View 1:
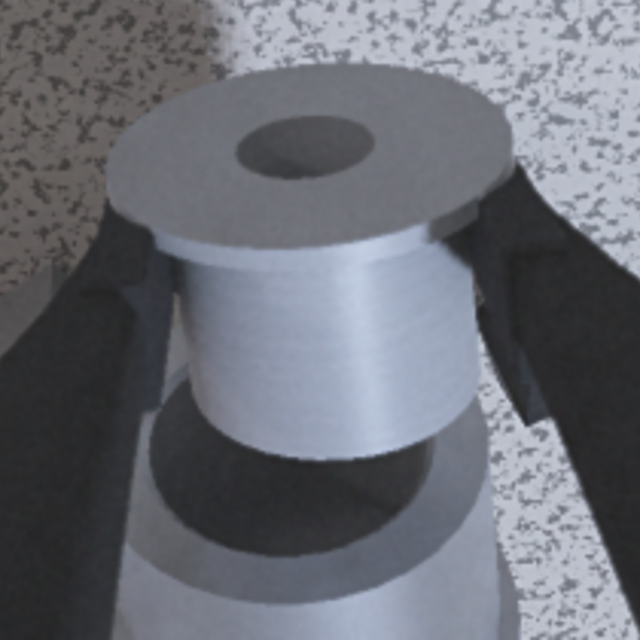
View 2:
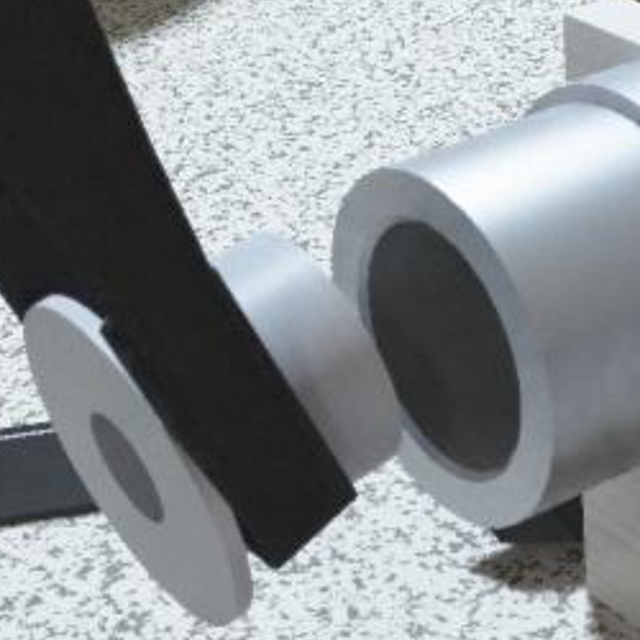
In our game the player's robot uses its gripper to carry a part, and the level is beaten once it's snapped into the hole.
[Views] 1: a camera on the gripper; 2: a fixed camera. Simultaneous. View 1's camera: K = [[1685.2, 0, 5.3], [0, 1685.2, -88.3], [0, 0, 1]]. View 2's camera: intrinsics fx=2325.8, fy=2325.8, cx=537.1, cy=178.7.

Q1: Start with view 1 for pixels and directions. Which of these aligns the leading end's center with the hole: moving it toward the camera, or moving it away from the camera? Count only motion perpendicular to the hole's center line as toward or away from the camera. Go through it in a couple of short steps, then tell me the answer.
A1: View 1: leading end at (333, 370), hole at (284, 435)
View 2: leading end at (320, 346), hole at (435, 349)
Let g be the gap along the axis, d the offset away from view 1's camera, and s the offset to the right in view 1
s ≈ 5.6 mm
In view 1 it looks 5.5 mm out along the axis: 0.68 g + 0.73 d - 0.02 s = 5.5
In view 2 it looks -4.8 mm across the axis (down is positive): 0.84 d - 0.54 s = -4.8
Solving: g = 10.5 mm, d = -2.1 mm
=> away
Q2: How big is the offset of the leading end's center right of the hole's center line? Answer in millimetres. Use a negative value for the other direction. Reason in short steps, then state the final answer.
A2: Leading end at (333, 370), hole at (284, 435)
Gap along the axis ≈ 10.4 mm
Pushed straight in, it lands at (343, 446)
Its miss has a component of 57.0 px right
Scale that way ≈ 10.16 px/mm
Offset = 57.0 / 10.16 = 5.6 mm
=> 5.6
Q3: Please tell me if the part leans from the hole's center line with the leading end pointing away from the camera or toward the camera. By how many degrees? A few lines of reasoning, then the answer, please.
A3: Leading end at (333, 370)
20 mm back along its center line: (309, 183)
If it were straight, that would be at (313, 208)
The difference has a component of 28.8 px away from the camera
At about 7.15 px/mm, that's 28.8 / 7.15 = 4.0 mm
Its back end leans asin(4.0 / 20) = 12° that way, so its leading end points toward the camera
=> toward, 12°
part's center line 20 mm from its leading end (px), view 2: (159, 447)
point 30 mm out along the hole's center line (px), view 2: (185, 451)
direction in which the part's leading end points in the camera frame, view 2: [0.76, -0.47, 0.45]
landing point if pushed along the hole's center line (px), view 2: (403, 314)
